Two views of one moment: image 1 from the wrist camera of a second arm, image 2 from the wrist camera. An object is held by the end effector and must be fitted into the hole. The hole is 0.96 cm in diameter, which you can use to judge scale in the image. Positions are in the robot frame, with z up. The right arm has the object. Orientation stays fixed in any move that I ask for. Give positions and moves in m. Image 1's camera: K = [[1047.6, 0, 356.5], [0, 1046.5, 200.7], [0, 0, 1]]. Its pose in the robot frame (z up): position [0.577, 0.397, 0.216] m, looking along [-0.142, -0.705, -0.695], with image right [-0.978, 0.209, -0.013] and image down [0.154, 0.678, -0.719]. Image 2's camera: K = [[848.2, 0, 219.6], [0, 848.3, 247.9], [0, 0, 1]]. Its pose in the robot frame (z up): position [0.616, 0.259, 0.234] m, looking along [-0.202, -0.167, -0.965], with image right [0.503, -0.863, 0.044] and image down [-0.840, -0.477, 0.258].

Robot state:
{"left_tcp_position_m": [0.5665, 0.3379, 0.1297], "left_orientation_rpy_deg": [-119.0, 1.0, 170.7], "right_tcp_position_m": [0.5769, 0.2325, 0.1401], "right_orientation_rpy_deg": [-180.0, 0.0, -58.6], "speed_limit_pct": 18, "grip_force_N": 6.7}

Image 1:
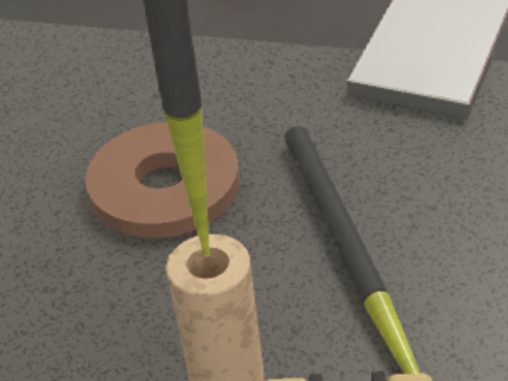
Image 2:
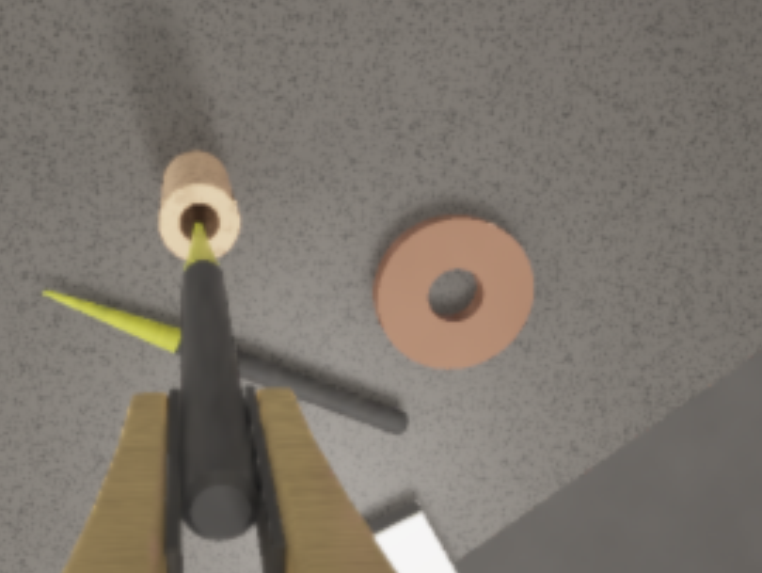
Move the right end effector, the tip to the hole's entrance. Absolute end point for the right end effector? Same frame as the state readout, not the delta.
[0.5769, 0.2322, 0.1370]
